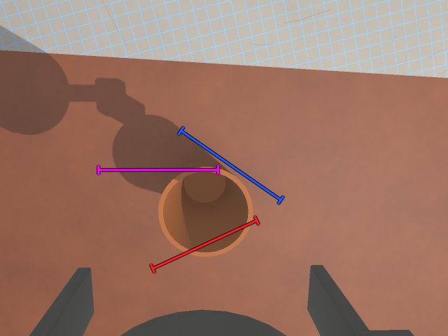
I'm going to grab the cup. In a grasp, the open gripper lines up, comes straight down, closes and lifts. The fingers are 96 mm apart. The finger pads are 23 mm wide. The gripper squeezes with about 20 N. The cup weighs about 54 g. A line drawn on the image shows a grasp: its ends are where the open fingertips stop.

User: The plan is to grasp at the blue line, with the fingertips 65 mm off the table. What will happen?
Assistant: It slips out as the fingers close.
